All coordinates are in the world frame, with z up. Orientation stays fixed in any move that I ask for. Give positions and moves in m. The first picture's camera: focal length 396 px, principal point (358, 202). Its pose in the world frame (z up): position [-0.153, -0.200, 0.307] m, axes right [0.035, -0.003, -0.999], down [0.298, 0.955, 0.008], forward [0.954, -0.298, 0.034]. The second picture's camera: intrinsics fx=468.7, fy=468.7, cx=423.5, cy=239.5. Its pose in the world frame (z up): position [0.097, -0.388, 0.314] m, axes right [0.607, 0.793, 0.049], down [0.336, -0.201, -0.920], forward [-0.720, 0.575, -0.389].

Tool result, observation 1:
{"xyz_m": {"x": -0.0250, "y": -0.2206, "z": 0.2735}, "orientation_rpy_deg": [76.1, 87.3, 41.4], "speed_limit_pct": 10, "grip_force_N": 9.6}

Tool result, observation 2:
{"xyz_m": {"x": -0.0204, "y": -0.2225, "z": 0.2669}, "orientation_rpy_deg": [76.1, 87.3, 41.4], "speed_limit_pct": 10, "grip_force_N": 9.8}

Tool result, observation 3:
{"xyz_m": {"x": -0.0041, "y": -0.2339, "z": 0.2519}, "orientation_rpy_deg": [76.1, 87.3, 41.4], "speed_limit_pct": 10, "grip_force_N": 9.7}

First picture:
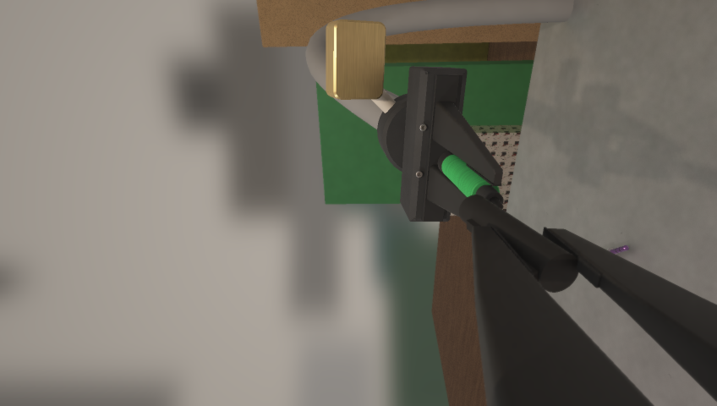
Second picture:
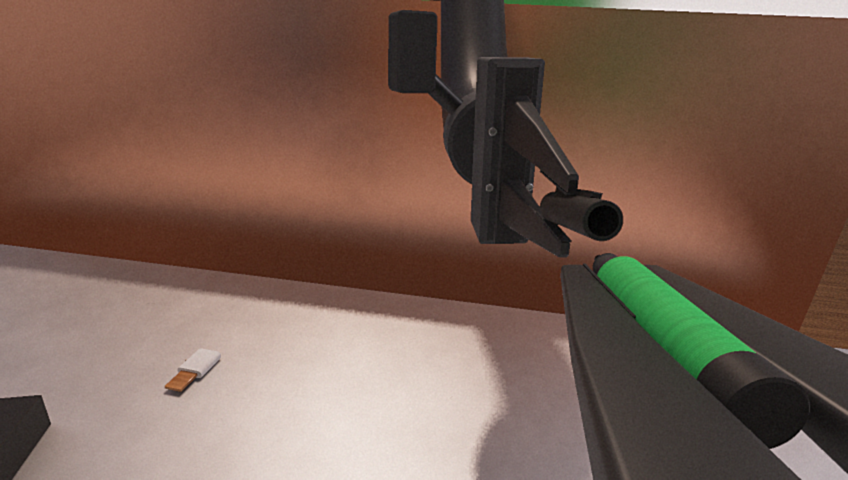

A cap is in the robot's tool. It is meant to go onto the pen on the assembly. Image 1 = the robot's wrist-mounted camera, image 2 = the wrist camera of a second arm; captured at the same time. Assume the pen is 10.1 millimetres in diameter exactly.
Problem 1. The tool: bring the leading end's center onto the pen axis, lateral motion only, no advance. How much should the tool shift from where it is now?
{"x": 0.0011, "y": -0.0007, "z": -0.0129}
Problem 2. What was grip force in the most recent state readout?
9.7 N
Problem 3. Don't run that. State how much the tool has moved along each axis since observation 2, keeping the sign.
{"x": 0.0163, "y": -0.0114, "z": -0.0150}
